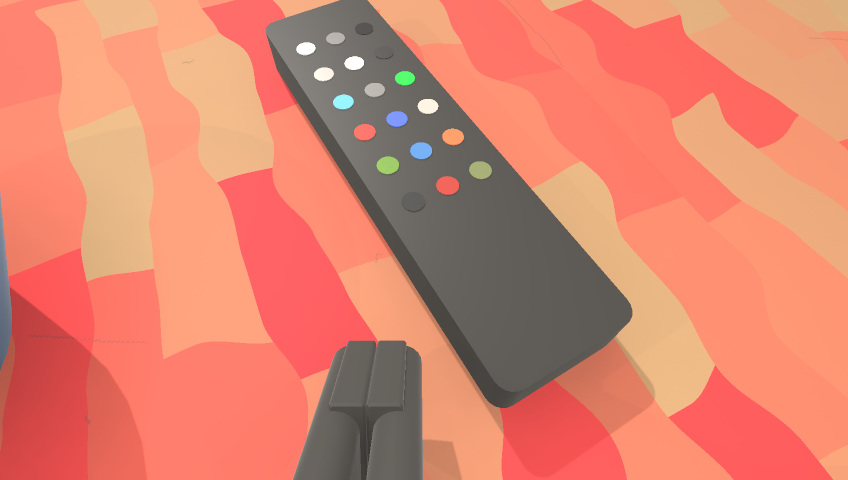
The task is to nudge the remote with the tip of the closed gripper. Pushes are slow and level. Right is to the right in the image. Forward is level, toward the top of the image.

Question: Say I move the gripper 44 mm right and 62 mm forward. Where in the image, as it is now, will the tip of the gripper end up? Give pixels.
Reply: (526, 188)

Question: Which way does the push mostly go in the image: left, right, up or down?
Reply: up

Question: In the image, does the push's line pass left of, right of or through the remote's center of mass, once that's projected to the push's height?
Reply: Right of it

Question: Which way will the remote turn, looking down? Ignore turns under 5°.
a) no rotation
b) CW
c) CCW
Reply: c
